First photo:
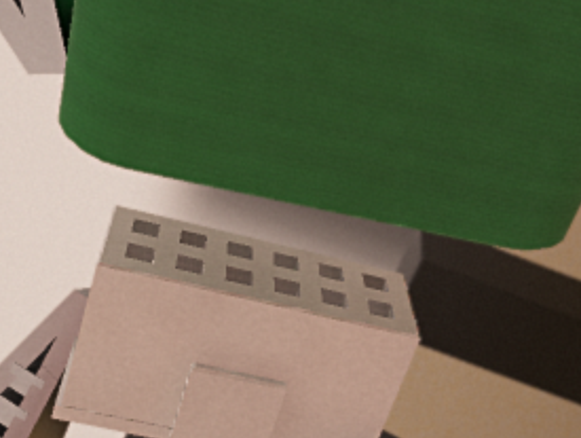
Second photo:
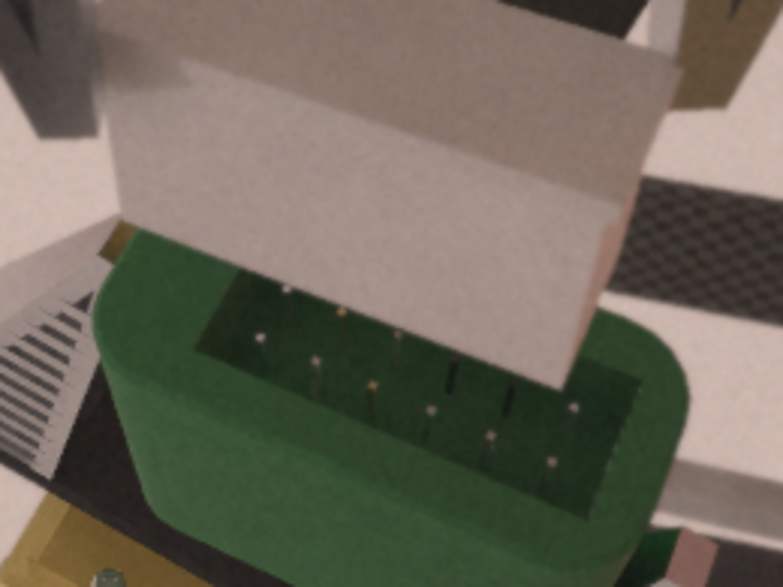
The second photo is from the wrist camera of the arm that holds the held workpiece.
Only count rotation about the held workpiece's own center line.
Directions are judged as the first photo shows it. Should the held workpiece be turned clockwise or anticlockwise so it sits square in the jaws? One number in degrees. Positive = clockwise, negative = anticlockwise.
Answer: 28

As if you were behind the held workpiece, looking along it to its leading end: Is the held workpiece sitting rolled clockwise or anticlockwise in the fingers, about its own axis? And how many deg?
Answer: Clockwise, 28°

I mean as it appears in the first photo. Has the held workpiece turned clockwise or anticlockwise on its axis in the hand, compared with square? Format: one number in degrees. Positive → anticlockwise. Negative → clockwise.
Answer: 28

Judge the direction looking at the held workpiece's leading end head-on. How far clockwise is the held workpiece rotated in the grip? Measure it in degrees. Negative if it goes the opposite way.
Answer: -28
